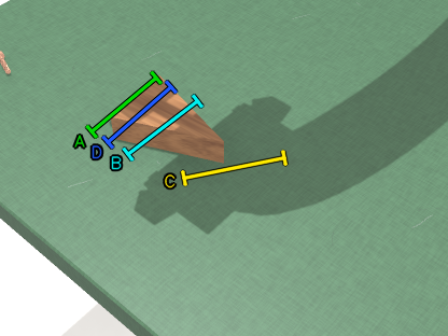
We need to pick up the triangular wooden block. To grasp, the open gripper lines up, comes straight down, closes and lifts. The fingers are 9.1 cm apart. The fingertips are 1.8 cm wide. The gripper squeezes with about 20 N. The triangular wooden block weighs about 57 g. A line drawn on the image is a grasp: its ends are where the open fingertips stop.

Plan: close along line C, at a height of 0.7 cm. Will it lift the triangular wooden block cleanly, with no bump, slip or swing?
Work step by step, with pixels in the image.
Open fingertips: [184, 178] and [284, 157]
Way in: clear.
Between the pads: nothing. They close 0.5 cm to the side of it.
Answer: No.
